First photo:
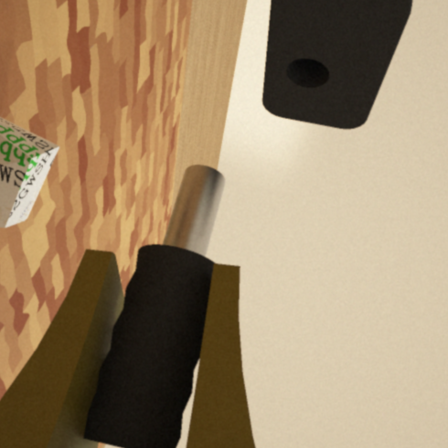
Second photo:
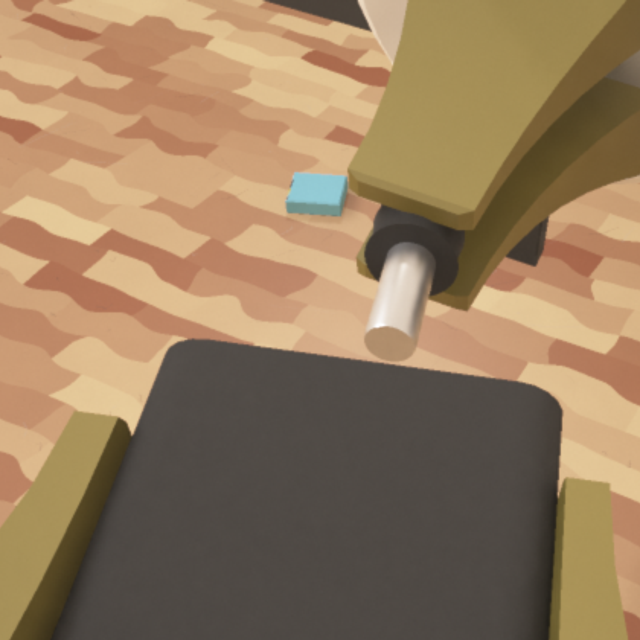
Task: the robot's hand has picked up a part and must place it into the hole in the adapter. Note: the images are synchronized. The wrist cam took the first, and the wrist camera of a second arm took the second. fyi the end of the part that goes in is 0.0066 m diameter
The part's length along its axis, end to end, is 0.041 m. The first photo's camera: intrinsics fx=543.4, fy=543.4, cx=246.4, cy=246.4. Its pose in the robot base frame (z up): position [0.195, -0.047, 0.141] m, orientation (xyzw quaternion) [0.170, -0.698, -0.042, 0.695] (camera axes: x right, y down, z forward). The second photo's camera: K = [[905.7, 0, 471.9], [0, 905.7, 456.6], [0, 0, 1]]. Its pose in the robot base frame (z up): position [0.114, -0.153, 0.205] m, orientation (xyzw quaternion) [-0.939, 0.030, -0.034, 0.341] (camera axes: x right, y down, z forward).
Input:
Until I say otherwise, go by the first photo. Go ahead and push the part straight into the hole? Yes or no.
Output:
No. Shift the part 12.6 mm right and 0.7 mm farther from the camera. Then slide it straight in.
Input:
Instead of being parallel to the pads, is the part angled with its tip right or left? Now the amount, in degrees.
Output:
7 deg right
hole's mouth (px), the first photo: (307, 73)
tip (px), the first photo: (205, 175)
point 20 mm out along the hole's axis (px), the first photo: (287, 173)
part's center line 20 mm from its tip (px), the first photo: (170, 295)
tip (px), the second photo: (389, 344)
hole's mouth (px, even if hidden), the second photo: (333, 441)
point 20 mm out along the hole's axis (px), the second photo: (369, 293)
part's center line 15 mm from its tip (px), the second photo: (411, 262)
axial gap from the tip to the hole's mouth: 24.0 mm
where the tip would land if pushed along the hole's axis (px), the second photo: (354, 510)
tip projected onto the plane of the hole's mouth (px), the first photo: (237, 54)
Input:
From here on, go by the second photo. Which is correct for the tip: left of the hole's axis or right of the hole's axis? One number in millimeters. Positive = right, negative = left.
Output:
3.5
